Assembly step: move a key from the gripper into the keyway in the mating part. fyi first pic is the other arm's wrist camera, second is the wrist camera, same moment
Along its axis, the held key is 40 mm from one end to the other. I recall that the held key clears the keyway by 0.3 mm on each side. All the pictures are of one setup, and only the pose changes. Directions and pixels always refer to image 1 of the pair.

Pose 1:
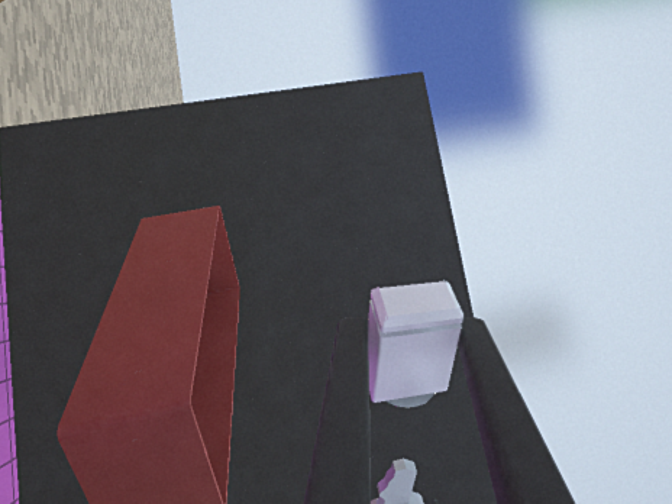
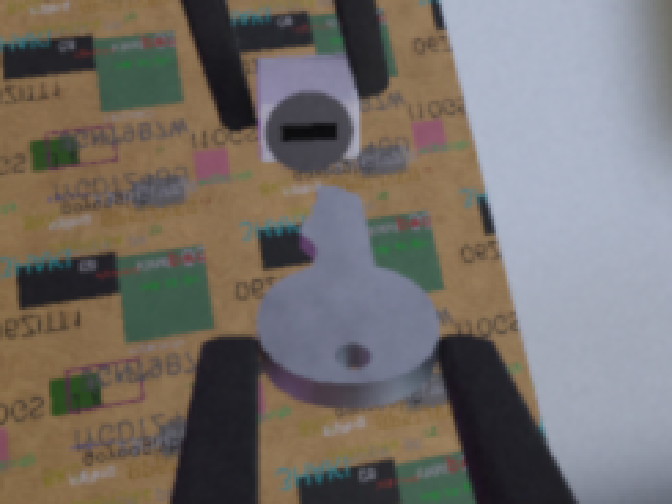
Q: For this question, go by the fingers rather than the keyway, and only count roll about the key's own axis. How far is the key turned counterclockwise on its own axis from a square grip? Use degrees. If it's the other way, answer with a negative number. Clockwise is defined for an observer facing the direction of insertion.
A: 2
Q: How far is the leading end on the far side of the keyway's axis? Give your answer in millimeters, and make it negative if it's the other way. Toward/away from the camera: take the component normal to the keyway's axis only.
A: -2.7
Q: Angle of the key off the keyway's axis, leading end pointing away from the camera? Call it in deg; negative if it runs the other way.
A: -4
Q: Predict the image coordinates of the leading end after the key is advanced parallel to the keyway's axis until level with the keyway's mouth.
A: (413,389)
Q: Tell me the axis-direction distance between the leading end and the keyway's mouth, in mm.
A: 28.1 mm

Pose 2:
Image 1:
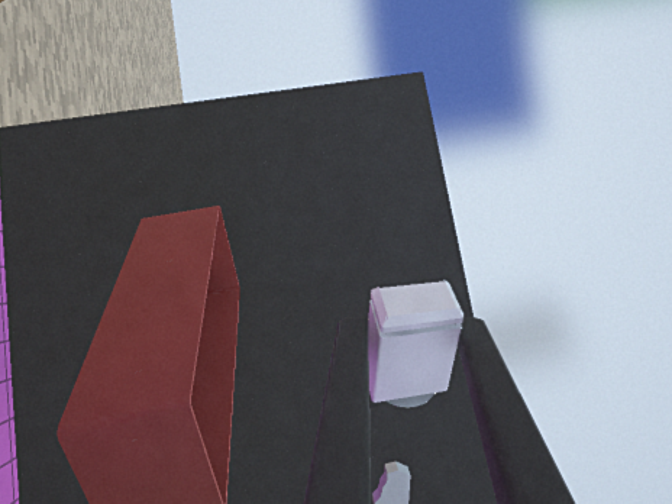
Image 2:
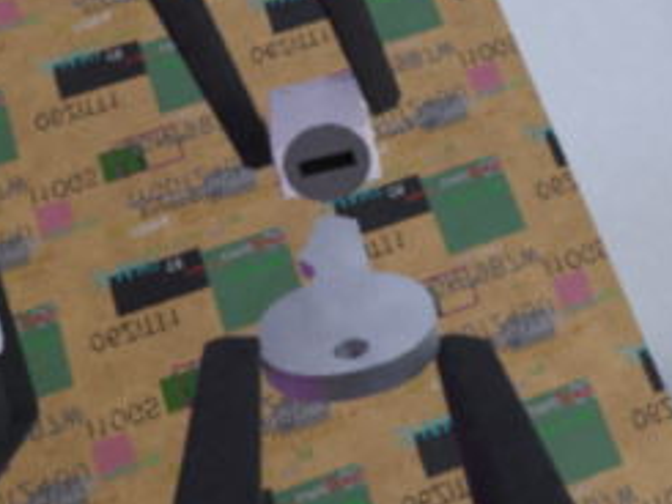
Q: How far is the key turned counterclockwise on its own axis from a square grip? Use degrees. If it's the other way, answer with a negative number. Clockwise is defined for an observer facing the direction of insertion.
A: 13
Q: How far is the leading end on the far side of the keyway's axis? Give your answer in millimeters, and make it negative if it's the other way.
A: -5.0
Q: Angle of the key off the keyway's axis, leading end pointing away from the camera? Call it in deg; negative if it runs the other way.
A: 5
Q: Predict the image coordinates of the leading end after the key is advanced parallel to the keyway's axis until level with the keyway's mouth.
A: (403,396)
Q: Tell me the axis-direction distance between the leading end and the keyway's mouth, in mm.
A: 26.0 mm

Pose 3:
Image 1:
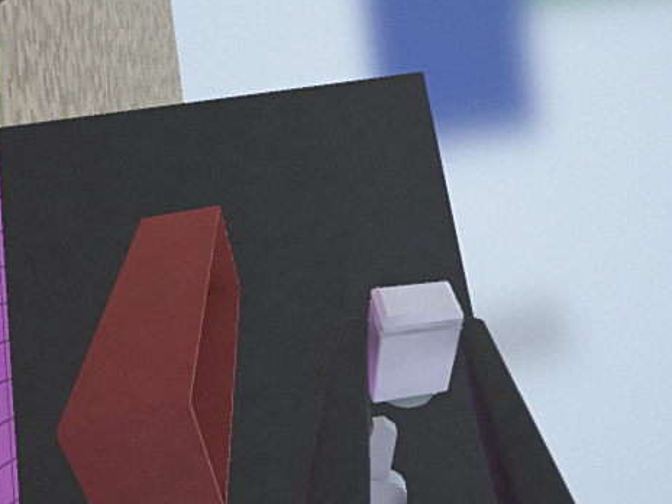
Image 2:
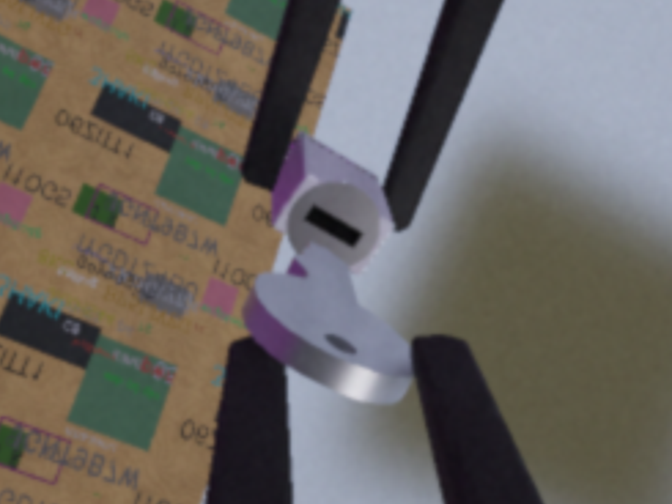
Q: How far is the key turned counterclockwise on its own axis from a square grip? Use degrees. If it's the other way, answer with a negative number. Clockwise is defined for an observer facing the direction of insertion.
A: -25
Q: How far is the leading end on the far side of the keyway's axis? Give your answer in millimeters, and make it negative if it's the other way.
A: -1.5
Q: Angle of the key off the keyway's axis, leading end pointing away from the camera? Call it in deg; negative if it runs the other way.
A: 5
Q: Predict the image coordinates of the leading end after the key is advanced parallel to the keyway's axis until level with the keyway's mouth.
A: (384,379)
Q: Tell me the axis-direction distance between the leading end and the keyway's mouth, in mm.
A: 14.8 mm
